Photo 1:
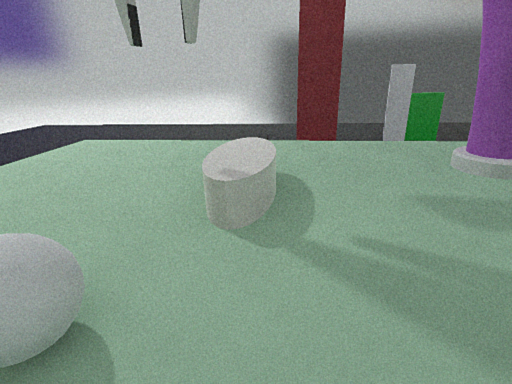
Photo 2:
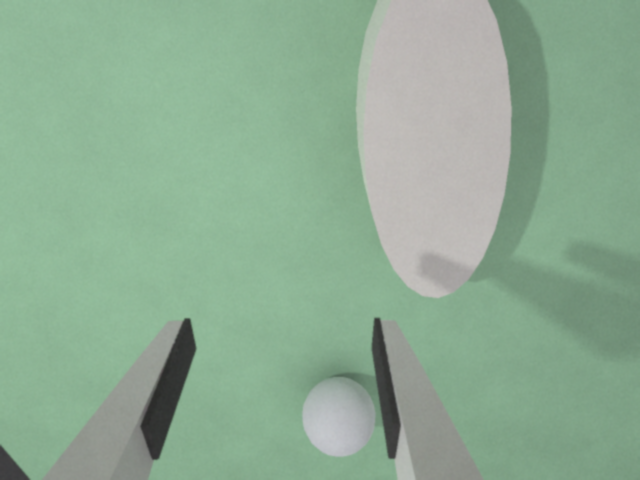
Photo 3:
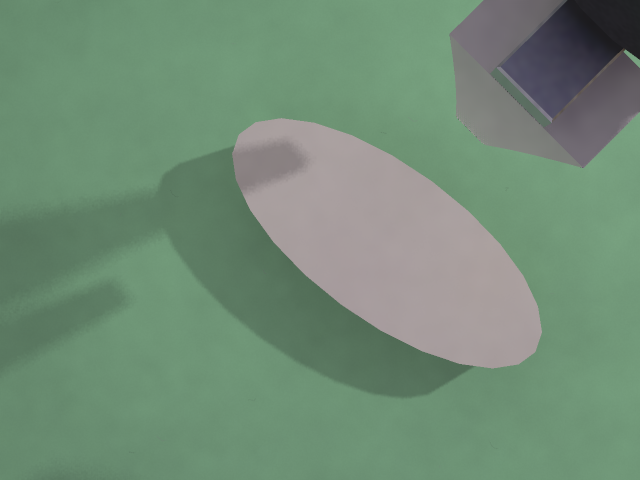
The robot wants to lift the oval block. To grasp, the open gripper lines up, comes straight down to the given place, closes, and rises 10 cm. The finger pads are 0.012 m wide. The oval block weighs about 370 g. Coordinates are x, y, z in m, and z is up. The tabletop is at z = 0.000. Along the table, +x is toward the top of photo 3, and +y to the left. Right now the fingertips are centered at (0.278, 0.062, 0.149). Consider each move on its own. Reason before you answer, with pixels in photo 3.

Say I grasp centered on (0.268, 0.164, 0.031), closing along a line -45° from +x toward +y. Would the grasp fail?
Open fingertips: (218, 183) and (294, 107)
Their height above the table: 0.031 m
Way in: clear.
The fingers overlap it by 0.013 m from their tips.
They meet a corner or a slope.
That's too steep for friction to hold.
Answer: Yes

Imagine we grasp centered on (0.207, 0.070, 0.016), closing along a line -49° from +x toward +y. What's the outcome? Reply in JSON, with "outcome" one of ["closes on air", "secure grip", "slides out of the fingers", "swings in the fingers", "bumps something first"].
Open fingertips: (408, 303) and (487, 236)
Their height above the table: 0.016 m
Way in: a finger hits the oval block at (422, 317).
Answer: {"outcome": "bumps something first"}
